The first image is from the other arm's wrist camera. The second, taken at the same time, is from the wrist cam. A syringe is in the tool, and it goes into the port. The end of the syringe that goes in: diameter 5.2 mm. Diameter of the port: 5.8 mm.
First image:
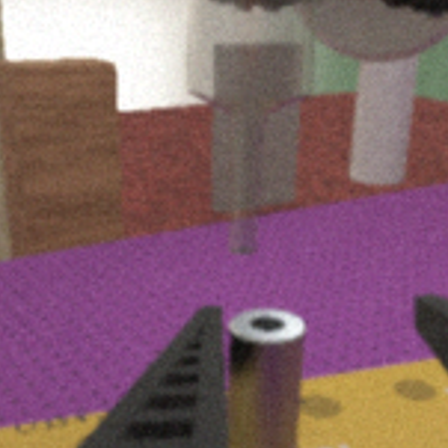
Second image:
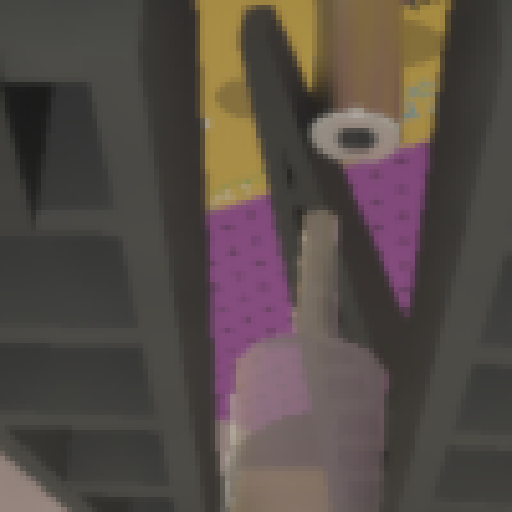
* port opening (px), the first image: (267, 324)
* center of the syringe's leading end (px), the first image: (242, 251)
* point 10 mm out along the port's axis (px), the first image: (270, 264)
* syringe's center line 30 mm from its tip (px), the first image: (250, 44)
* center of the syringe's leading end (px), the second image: (321, 220)
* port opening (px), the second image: (356, 139)
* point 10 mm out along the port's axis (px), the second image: (354, 202)
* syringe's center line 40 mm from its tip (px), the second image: (302, 495)
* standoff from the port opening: 12 mm
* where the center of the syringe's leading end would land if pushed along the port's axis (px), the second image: (324, 143)
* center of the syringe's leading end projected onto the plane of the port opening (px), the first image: (240, 323)
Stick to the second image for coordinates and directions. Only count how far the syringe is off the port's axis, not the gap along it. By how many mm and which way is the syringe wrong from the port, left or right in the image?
4 mm left
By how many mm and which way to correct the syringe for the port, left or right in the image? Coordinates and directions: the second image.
4 mm right
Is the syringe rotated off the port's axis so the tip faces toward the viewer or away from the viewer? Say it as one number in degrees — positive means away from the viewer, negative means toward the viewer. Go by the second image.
5
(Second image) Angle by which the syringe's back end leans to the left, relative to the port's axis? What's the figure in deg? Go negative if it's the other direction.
1
